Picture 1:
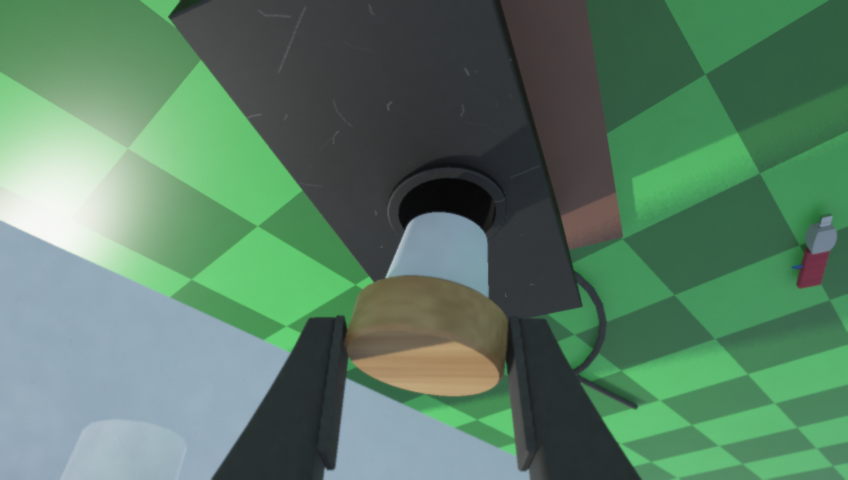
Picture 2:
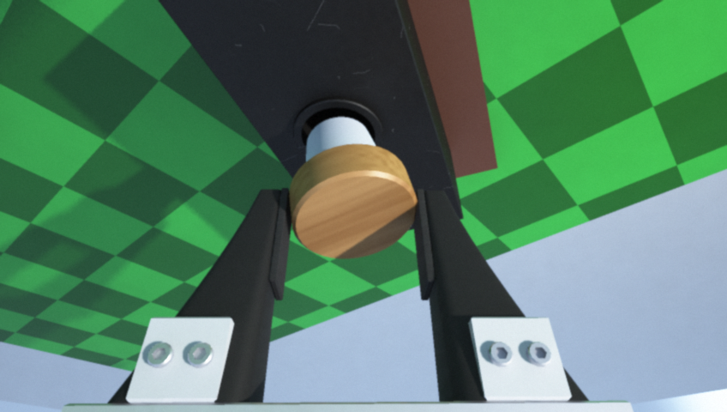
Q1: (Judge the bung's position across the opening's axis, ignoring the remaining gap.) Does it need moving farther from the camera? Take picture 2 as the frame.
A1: Yes.

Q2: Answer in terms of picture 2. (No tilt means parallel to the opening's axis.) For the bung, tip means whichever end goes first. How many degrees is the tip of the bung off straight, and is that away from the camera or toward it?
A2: 7°, away from the camera

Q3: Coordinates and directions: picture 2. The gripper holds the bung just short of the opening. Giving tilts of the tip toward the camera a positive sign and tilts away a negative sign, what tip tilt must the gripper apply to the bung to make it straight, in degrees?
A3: +7°

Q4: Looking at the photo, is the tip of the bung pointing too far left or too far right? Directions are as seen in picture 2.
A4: It's pointing too far left.
